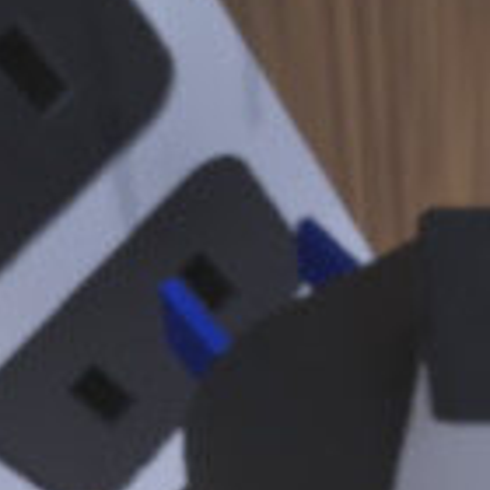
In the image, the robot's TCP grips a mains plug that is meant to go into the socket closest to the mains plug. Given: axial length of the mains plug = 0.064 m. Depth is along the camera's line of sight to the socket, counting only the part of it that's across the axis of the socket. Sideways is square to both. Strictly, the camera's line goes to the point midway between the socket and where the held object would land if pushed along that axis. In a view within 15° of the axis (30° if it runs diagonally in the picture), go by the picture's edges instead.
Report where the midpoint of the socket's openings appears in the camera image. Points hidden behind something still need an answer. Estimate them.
(157, 338)
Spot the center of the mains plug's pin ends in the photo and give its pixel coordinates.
(237, 275)
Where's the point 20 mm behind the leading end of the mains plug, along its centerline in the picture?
(384, 435)
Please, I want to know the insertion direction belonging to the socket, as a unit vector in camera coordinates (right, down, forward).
[-0.69, -0.39, 0.61]
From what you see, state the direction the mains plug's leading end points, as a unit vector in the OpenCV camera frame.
[-0.59, -0.43, 0.69]
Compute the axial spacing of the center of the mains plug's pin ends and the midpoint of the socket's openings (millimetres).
5.2 mm
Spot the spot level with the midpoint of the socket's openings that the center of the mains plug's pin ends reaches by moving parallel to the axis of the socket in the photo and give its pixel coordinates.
(198, 243)
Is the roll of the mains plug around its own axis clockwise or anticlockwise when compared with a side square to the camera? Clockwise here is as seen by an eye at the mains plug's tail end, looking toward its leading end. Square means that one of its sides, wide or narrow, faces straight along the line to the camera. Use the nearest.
clockwise
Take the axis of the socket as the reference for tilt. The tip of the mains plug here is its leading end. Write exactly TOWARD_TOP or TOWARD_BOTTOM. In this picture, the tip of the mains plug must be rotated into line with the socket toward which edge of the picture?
TOWARD_BOTTOM
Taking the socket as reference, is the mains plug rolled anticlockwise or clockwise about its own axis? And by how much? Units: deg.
clockwise, 24.5°
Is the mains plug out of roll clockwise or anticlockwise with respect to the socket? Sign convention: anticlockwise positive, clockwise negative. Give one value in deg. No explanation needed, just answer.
-24.5
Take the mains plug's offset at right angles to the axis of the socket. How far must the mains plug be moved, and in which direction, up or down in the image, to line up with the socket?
8.1 mm down
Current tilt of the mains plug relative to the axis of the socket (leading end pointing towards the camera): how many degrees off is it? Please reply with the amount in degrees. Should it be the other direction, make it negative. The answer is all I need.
-4.2
